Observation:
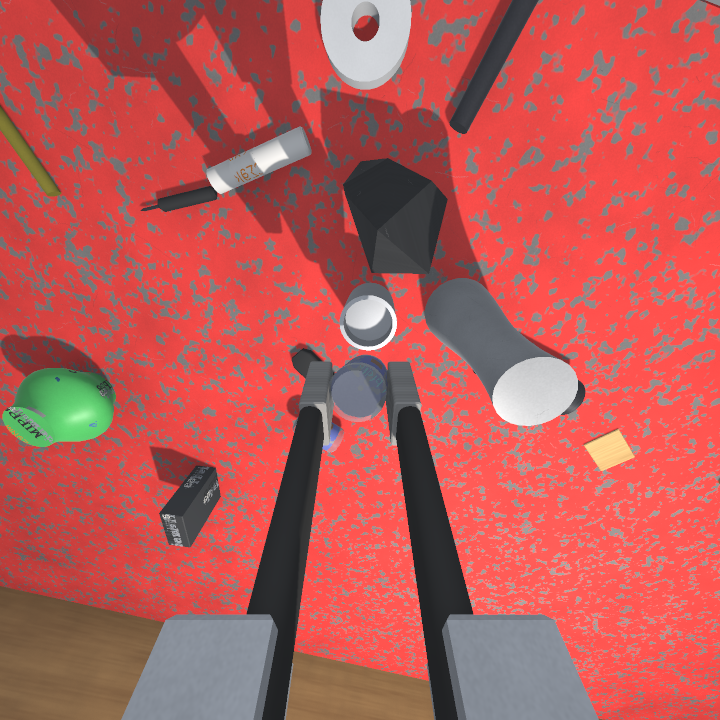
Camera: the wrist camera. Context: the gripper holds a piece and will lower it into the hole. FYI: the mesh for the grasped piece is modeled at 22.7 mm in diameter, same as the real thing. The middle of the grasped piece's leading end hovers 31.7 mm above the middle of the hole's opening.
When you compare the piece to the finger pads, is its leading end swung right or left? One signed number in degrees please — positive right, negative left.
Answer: 7
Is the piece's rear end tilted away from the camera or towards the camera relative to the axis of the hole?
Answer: towards
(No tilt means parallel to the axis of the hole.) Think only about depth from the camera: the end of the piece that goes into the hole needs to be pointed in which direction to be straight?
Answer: Toward the camera
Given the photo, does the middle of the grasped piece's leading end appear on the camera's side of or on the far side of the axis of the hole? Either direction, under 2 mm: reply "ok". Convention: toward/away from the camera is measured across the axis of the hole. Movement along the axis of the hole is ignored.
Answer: far side
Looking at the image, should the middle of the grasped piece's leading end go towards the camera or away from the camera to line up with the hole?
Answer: towards
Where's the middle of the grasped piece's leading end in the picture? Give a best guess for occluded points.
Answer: (366, 376)
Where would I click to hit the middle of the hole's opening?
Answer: (368, 324)
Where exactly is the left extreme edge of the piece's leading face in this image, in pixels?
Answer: (348, 373)
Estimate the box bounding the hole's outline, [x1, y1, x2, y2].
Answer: [343, 299, 392, 346]
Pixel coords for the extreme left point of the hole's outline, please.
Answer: (343, 321)
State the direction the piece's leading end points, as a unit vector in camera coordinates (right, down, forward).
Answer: [0.12, -0.12, 0.98]
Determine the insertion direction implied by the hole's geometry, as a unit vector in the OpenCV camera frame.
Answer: [0.07, -0.42, 0.90]
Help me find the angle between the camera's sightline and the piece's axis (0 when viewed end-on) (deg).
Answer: 12
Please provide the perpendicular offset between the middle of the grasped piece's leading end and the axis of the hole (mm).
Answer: 17.8
